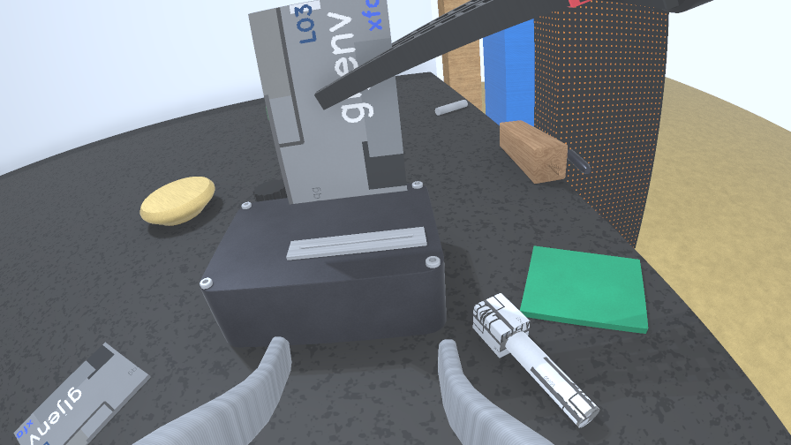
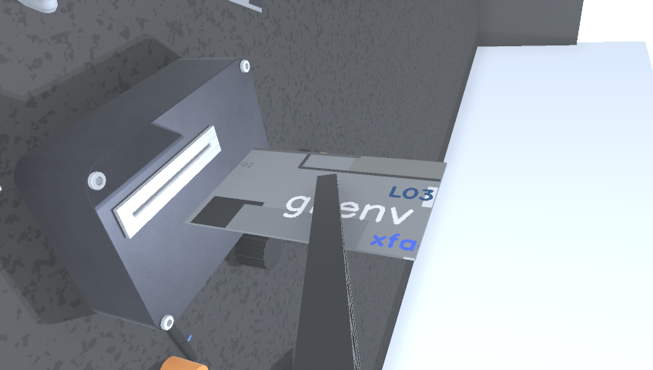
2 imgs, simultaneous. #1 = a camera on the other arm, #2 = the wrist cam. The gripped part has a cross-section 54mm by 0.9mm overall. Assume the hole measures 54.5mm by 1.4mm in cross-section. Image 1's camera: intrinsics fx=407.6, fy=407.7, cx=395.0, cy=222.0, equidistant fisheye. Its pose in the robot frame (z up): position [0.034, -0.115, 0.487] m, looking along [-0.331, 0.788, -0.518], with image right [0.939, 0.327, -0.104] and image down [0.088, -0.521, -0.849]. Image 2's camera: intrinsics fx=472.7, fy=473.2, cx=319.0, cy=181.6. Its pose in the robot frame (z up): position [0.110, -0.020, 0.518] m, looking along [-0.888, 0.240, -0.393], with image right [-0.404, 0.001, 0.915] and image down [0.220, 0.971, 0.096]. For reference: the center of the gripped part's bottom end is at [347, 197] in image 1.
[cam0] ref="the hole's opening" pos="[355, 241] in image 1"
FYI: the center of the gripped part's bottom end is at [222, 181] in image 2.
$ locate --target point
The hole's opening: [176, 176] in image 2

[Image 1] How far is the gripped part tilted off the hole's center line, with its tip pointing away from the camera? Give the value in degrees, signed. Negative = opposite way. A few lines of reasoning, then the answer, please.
If it were straight, the gripped part would be seen about 63° from end-on
It's seen about 63° from end-on
Its back end leans 63 - 63 = 0°
So: 0
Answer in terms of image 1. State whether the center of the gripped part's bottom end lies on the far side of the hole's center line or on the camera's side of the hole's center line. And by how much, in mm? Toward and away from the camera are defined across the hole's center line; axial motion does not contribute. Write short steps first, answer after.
Image 1: tip at [347, 197], hole at [355, 241]
Image 2: tip at [222, 181], hole at [176, 176]
Let g be the gap along the axis, d the offset away from image 1's camera, and s the offset to the right in image 1
s ≈ 0.0 mm
In image 1 it looks 20.3 mm out along the axis: 0.84 g + 0.55 d = 20.3
In image 2 it looks 0.0 mm across the axis (down is positive): 0.69 d + 0.72 s = 0.0
Solving: g = 24.2 mm, d = 0.0 mm
So: 0.0 mm
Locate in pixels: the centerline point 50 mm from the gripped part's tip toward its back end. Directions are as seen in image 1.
[328, 88]
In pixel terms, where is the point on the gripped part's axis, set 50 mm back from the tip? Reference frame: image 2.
[335, 194]
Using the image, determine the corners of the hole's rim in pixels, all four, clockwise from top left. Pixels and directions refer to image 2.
[135, 212], [209, 144], [210, 146], [136, 215]
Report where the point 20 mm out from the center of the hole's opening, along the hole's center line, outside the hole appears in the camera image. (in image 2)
[214, 180]
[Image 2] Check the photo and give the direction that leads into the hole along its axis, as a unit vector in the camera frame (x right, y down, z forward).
[-0.91, -0.10, 0.39]
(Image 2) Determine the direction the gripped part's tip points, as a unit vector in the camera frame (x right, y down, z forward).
[-0.91, -0.10, 0.39]
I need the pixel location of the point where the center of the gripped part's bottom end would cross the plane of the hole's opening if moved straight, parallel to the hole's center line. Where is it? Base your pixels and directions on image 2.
[176, 176]
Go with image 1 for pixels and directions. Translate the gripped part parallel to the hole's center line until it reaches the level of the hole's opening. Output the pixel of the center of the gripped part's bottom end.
[355, 241]
